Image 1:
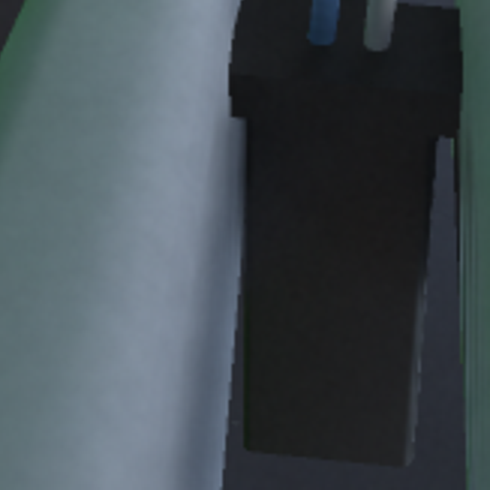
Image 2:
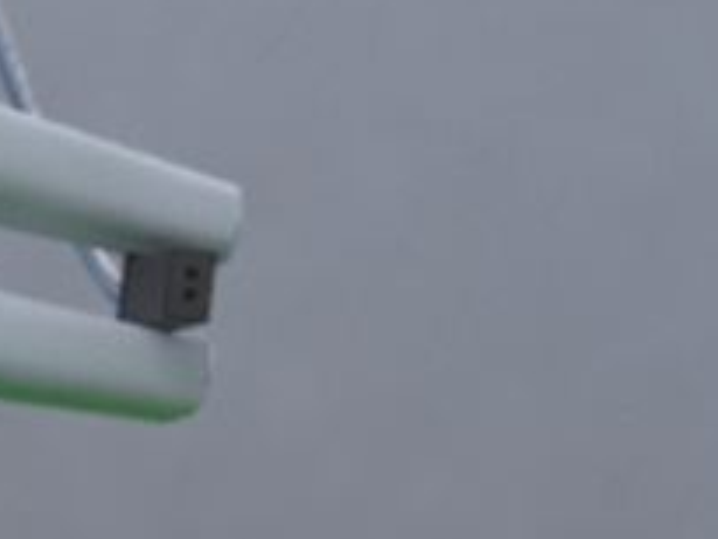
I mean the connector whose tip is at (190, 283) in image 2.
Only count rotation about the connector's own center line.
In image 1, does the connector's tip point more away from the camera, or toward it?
away
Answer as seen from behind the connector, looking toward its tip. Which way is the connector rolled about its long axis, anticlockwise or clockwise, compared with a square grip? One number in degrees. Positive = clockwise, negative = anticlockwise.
+5
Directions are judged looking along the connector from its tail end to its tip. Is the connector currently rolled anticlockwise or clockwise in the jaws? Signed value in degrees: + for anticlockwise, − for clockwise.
-5
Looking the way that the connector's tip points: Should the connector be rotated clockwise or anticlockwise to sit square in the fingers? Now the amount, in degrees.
anticlockwise, 5°
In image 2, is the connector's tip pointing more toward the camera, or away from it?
toward
